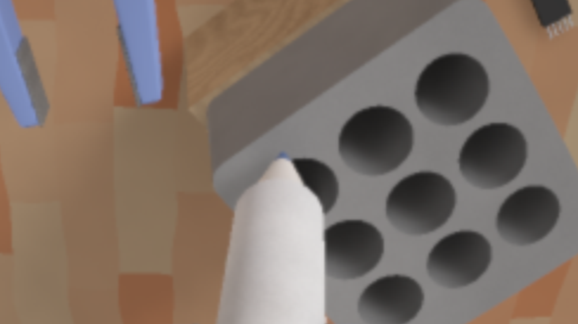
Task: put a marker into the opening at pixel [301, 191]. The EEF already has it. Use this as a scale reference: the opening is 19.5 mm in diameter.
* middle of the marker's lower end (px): [282, 155]
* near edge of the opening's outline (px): [292, 159]
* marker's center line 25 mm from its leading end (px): [279, 205]
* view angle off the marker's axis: 26°
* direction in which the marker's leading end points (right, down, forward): [0.15, -0.55, 0.82]
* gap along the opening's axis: 1.4 mm
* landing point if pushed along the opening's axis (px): [282, 152]

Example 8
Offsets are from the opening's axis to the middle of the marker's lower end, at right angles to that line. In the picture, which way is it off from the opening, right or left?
left

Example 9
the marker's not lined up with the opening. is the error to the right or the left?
to the left

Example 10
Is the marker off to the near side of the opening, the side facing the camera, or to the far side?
near

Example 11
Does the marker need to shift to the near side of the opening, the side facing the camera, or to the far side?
far

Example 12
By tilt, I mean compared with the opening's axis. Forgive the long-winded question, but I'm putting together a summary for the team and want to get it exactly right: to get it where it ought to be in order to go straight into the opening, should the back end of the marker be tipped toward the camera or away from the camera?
Away

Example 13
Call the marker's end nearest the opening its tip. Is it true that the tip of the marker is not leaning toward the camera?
Yes

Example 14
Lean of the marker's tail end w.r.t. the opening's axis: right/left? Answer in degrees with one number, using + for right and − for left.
-8

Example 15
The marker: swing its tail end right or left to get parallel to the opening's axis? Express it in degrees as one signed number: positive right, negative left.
8
